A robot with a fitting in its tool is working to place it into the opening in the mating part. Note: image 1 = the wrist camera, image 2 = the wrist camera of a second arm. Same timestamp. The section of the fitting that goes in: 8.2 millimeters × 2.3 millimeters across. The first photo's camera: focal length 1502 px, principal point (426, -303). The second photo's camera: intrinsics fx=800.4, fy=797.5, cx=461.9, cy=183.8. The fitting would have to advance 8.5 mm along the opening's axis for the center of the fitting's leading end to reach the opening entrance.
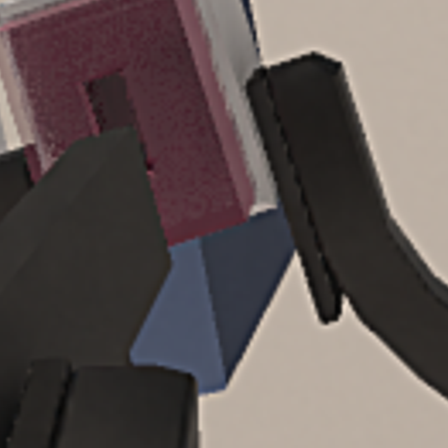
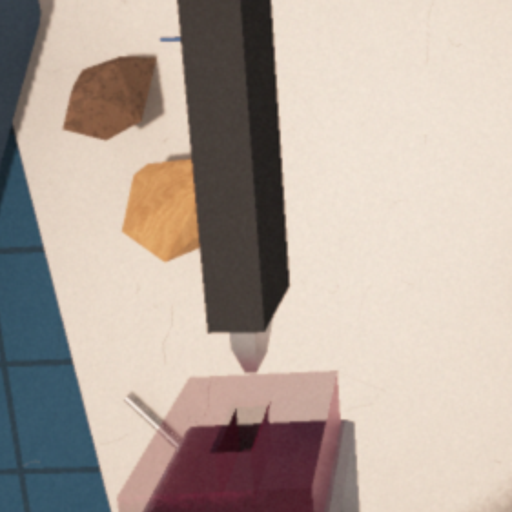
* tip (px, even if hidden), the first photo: (137, 182)
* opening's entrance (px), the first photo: (116, 128)
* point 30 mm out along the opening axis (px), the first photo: (24, 238)
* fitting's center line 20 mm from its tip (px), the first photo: (82, 263)
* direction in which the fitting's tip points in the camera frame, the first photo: [0.00, 0.03, 1.00]
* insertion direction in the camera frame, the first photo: [0.01, 0.03, 1.00]
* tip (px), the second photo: (256, 362)
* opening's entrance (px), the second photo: (242, 424)
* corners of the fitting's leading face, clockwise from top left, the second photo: (255, 353), (267, 353), (257, 372), (244, 372)
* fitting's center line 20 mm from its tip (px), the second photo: (240, 162)
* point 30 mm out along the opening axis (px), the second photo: (215, 141)
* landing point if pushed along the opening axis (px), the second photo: (263, 441)
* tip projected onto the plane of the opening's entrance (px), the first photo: (156, 154)

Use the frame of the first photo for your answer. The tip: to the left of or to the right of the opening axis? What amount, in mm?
right, 3.7 mm

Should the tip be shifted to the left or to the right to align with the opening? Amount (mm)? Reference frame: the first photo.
left, 3.7 mm

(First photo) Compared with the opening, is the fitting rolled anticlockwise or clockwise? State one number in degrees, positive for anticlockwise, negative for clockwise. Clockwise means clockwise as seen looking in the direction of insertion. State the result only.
-2

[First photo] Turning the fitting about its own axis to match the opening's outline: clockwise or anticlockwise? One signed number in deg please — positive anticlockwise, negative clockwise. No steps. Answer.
2

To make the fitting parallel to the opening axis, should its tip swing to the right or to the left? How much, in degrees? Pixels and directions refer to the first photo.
right, 1°

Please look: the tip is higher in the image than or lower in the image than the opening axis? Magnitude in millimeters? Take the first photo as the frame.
lower, 2.4 mm

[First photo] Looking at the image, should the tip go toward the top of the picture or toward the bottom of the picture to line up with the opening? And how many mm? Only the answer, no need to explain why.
up, 2.4 mm
